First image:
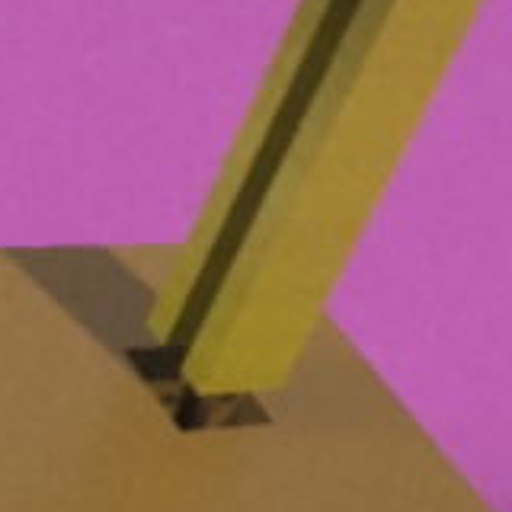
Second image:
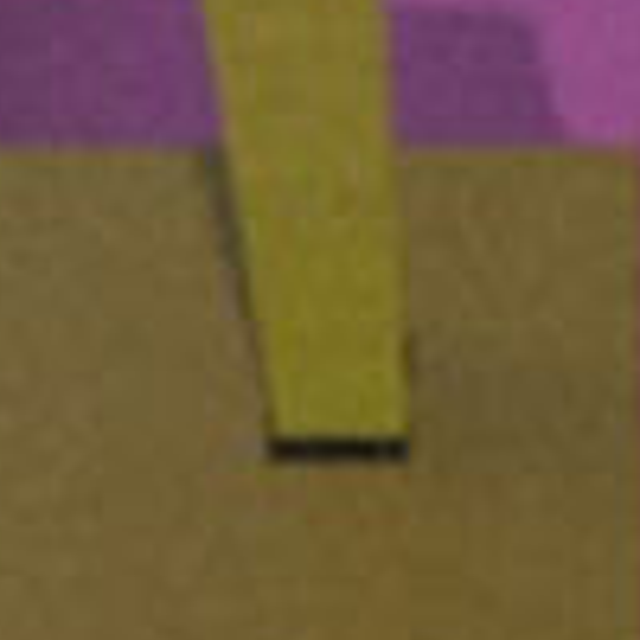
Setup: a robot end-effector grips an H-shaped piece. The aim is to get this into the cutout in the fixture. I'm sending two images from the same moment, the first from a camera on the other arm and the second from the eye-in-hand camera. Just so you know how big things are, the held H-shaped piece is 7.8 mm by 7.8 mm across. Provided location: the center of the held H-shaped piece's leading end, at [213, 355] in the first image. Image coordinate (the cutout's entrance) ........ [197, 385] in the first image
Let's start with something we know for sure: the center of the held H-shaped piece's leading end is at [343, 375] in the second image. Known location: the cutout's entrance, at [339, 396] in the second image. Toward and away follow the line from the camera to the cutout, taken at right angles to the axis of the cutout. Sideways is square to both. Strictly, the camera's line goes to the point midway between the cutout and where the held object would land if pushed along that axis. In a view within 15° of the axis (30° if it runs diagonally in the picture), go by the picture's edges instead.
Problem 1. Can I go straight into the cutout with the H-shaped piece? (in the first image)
Yes. It's lined up and straight, so guide it straight in.
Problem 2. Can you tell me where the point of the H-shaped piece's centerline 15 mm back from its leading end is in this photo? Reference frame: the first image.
[293, 195]
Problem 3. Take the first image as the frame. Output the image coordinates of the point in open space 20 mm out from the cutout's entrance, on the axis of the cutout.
[303, 171]
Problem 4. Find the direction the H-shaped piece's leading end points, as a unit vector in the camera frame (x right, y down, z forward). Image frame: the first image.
[-0.34, 0.85, 0.41]
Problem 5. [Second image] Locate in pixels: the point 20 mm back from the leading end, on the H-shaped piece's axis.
[326, 237]
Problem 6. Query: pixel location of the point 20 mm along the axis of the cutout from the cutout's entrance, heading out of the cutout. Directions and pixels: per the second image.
[321, 262]
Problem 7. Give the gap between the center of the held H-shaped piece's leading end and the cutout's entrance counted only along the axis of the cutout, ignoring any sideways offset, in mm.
3
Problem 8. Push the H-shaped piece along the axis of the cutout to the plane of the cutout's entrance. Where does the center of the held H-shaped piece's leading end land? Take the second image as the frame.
[345, 392]
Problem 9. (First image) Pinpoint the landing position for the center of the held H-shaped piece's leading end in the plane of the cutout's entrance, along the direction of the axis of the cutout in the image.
[199, 383]
